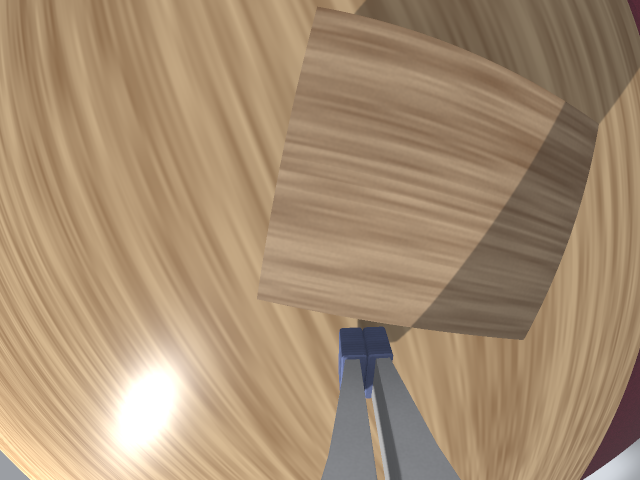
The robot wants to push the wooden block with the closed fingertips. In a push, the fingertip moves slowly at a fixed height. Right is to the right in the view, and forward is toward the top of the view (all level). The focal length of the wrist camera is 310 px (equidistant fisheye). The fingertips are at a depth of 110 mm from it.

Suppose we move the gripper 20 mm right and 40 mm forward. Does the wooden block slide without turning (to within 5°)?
No.

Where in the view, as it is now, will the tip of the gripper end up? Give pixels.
(426, 247)

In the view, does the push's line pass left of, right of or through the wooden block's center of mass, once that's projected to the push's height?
Right of it
